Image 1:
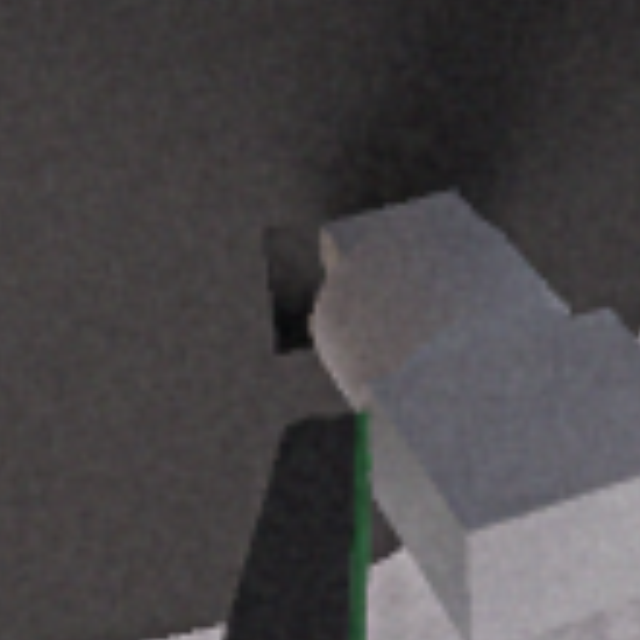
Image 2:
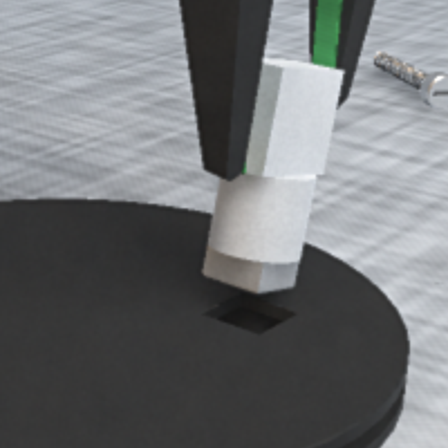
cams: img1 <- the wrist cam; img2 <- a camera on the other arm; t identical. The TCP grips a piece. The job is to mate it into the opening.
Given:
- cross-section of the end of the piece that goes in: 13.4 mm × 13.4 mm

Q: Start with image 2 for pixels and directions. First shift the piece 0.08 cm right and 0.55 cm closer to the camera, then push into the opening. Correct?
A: No. Tilt the piece's back end 6.7 degrees left and 10.2 degrees closer to the camera, pivoting on its tip. Then make that move, and push it straight in.

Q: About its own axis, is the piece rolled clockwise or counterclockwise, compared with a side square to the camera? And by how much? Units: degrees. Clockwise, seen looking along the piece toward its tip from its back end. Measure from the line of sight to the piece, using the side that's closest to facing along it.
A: Clockwise, 31.2 degrees
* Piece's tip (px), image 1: [390, 266]
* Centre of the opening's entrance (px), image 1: [342, 281]
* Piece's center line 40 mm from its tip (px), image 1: [581, 517]
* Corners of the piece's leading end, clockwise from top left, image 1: [322, 224], [449, 190], [455, 305], [331, 341]
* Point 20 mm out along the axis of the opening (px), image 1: [375, 404]
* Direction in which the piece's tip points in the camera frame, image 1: [-0.41, -0.31, 0.86]
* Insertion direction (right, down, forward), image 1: [-0.21, -0.34, 0.92]
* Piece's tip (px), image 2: [248, 281]
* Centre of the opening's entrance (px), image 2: [250, 312]
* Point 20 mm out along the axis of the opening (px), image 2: [256, 218]
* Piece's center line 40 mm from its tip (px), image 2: [285, 84]
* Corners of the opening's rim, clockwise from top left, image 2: [201, 313], [241, 293], [298, 312], [259, 334]
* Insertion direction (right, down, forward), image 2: [-0.02, 0.93, 0.36]
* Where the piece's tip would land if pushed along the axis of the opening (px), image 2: [246, 301]
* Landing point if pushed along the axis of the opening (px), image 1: [383, 242]

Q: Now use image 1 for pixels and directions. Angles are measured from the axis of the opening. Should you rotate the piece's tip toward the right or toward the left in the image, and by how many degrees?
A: Toward the right, 12.0°

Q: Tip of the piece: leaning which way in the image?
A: Left
